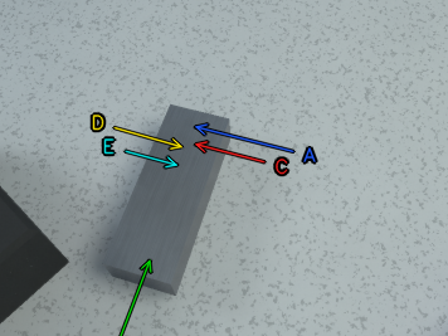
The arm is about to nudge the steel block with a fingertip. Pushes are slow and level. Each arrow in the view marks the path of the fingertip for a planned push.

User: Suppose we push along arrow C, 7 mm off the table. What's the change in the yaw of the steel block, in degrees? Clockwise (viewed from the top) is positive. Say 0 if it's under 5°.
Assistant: -23
